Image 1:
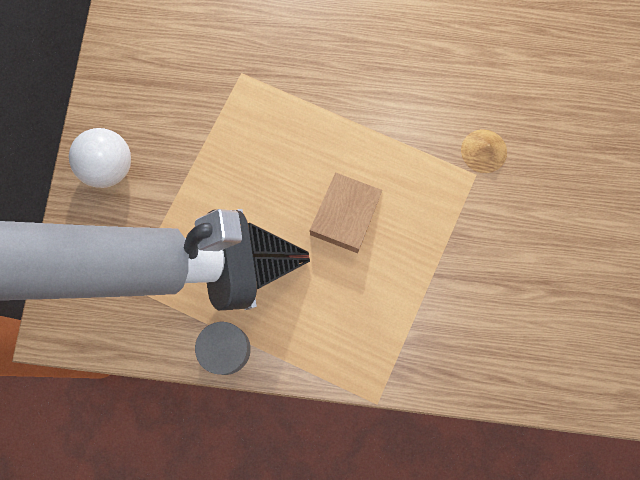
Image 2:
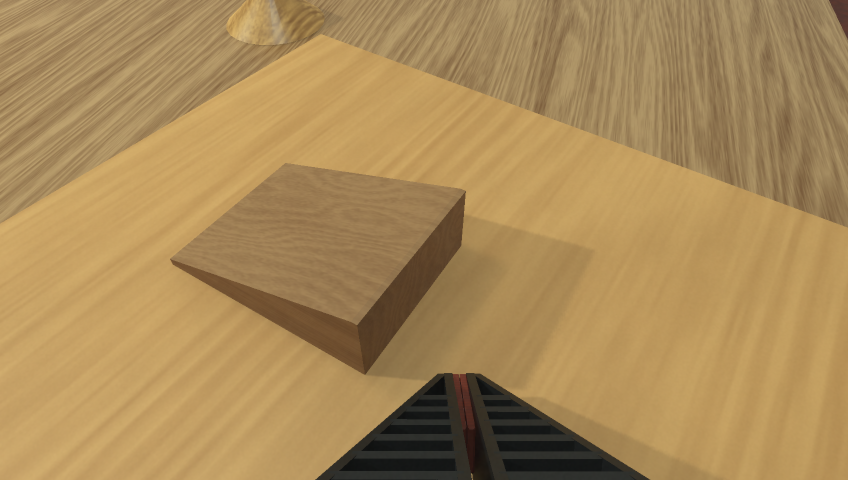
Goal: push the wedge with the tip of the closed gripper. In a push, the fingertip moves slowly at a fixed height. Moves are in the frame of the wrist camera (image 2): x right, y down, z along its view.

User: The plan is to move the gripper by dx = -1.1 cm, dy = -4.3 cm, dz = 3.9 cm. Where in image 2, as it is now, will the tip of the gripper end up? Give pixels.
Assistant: (420, 235)

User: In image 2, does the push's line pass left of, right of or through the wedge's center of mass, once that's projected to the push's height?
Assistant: Right of it

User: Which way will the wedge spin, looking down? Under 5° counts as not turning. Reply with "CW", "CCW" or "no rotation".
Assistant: CCW

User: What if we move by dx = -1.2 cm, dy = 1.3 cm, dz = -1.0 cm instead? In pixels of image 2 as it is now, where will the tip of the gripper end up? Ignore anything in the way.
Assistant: (414, 457)
